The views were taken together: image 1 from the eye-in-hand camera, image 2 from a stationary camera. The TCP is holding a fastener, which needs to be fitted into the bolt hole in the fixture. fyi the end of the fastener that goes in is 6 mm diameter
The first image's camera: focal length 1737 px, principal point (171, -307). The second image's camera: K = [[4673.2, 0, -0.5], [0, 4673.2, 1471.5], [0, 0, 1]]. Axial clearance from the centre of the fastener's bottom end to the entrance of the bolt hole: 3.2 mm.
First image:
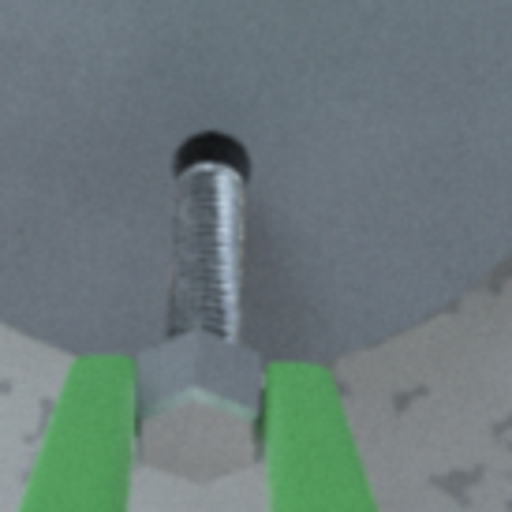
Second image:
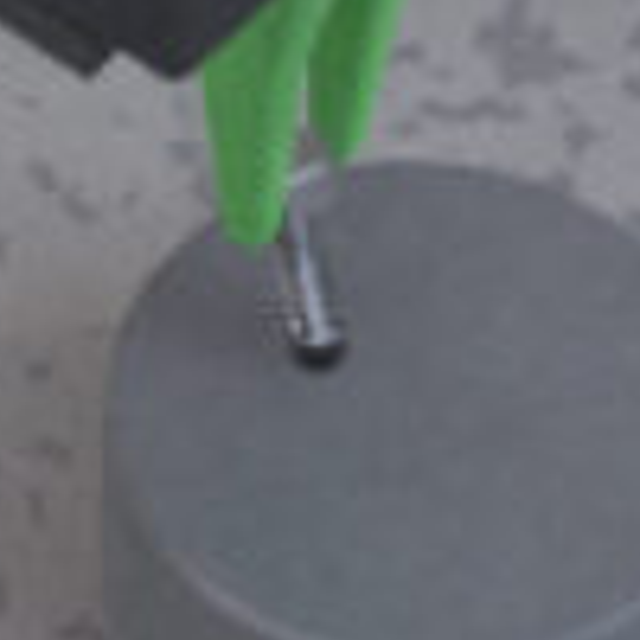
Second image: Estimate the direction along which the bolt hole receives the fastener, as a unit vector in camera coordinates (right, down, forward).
[-0.01, 0.43, 0.90]
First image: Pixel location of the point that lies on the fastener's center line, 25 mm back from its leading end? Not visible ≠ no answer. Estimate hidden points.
(198, 434)
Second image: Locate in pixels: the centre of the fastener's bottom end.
(319, 329)
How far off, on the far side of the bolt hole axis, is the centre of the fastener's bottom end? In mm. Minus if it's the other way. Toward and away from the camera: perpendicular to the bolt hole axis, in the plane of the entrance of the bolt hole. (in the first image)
0
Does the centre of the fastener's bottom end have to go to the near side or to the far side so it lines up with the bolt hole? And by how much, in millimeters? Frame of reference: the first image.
0 mm
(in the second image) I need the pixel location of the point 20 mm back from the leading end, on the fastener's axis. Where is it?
(293, 192)
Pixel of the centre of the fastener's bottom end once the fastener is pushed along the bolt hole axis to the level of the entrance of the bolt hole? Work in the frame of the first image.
(211, 168)
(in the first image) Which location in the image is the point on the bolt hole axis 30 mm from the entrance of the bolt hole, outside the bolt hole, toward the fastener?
(197, 378)
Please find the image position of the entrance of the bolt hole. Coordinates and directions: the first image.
(212, 167)
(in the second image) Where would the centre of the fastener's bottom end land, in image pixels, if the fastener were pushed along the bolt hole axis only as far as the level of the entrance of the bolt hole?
(317, 347)
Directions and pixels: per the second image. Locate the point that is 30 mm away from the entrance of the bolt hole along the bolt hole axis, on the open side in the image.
(337, 169)
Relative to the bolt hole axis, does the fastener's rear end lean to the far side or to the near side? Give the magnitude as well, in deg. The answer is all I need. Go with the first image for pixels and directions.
Far side, 15°
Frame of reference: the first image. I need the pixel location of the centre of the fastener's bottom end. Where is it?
(210, 187)
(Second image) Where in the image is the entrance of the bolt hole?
(317, 348)
